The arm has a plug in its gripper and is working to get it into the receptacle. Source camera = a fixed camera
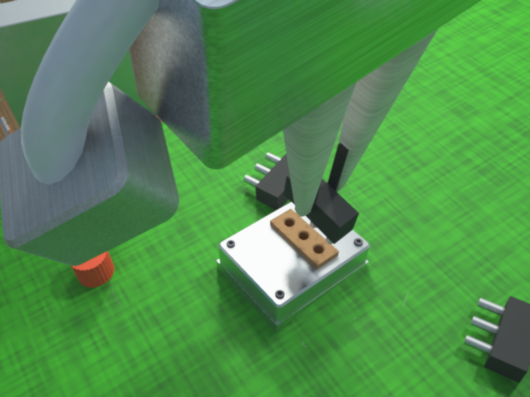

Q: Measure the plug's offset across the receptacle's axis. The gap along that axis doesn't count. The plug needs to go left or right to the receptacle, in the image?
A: Left

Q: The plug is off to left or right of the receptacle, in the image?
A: Right

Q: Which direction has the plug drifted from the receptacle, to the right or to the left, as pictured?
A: It has drifted to the right.

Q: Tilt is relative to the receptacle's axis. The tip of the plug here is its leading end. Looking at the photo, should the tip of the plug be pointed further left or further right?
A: It should be pointed further right.

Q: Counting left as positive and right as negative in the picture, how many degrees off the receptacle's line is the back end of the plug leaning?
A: -3°

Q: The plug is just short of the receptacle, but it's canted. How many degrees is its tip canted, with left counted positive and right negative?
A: +3°

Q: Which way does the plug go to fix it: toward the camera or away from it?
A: Away from the camera, 4.4 mm.

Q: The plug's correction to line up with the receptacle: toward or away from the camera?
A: Away

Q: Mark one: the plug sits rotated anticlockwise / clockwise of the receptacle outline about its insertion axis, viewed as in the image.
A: anticlockwise

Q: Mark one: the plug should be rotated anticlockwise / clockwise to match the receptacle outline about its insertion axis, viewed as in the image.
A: clockwise

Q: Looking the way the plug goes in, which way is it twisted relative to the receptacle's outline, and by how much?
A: Counterclockwise, 3°

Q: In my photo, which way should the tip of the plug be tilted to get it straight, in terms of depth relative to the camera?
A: Toward the camera

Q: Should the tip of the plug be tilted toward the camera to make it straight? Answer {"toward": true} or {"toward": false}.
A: {"toward": true}
